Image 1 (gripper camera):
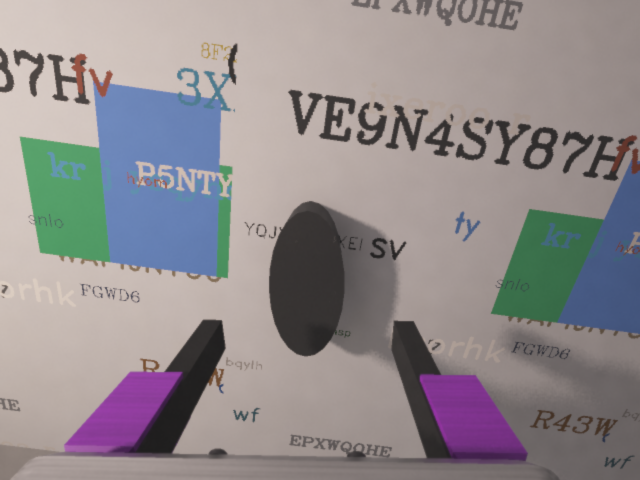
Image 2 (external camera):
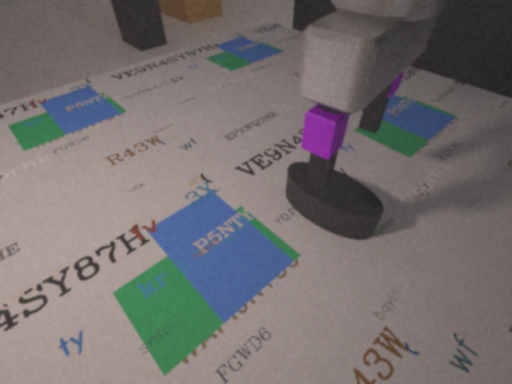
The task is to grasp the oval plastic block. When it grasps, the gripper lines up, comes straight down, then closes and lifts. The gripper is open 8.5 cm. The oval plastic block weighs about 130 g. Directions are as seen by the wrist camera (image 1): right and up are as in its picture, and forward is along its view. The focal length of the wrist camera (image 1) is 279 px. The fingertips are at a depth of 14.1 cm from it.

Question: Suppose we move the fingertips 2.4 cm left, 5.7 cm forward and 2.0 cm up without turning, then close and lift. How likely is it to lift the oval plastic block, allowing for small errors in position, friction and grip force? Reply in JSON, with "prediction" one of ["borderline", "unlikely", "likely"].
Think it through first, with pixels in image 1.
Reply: Open fingertips: (218, 278) and (337, 278)
Their height above the table: 1.7 cm
Way in: a finger hits the oval plastic block at (339, 301).
Answer: {"prediction": "unlikely"}

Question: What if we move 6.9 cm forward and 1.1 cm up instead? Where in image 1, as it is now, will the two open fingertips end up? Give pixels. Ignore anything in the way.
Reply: (255, 288) and (368, 288)

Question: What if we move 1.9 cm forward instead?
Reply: (235, 322) and (383, 323)

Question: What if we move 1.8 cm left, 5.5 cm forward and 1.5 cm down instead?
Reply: (225, 329) and (345, 329)

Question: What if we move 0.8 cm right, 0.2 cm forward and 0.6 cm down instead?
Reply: (240, 343) and (405, 344)
